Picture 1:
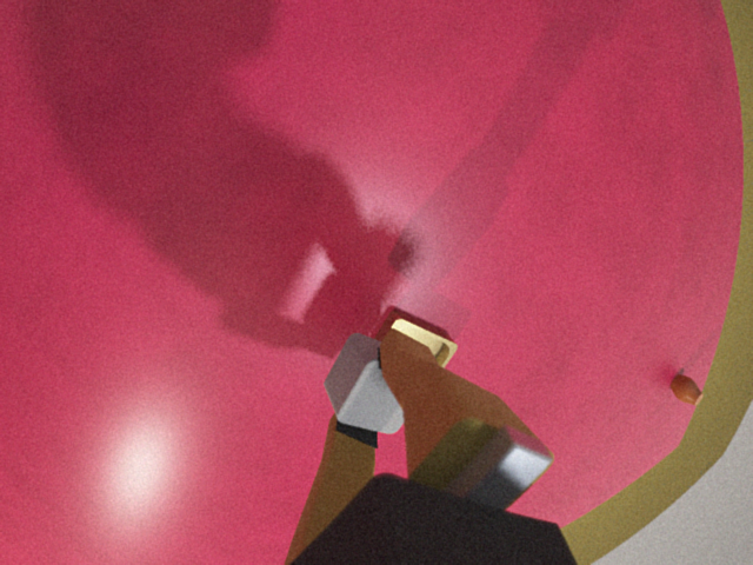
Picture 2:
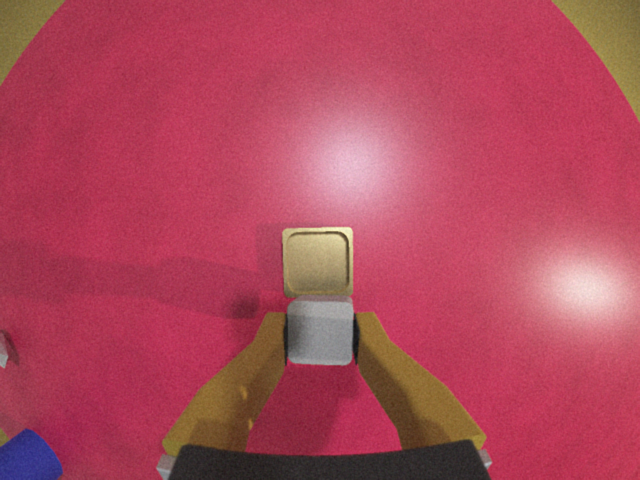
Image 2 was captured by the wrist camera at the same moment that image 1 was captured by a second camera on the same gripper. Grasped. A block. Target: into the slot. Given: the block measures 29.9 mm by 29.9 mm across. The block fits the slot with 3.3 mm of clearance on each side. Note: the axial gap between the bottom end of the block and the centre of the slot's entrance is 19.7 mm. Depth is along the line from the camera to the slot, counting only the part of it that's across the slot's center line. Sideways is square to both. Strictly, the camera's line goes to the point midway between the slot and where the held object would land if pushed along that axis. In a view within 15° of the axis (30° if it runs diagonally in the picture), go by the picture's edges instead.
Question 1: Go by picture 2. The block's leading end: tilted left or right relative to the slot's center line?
right
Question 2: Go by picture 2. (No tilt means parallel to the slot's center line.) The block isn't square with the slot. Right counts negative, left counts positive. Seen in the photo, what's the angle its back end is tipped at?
7°
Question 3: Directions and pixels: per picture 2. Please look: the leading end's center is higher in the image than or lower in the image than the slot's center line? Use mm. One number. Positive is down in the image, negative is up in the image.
30.3
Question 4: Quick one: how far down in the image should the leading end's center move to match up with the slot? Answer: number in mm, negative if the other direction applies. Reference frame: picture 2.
-30.3
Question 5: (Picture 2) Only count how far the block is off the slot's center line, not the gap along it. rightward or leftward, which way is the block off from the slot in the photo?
rightward
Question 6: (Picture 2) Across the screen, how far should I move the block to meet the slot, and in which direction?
2.9 mm to the left
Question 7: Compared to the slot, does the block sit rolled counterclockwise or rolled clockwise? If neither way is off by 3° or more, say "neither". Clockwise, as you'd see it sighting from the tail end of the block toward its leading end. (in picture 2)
neither
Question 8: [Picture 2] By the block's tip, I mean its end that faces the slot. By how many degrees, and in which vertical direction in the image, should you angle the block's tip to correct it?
5° up
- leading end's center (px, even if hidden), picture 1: (364, 369)
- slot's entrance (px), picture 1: (409, 363)
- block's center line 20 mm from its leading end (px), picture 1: (380, 393)
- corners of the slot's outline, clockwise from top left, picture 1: (399, 322), (454, 347), (418, 398), (363, 379)
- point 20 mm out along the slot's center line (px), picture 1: (421, 385)
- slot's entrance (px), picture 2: (318, 262)
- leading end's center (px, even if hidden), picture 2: (324, 323)
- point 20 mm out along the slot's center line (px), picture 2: (318, 266)
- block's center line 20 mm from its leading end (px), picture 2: (320, 331)
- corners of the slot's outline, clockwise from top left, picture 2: (286, 232), (348, 230), (349, 292), (287, 294)
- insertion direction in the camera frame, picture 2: [0.00, -0.05, 1.00]
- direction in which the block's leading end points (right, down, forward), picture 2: [0.12, 0.04, 0.99]
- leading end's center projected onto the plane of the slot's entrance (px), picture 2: (322, 313)
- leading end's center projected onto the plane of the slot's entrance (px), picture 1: (357, 347)
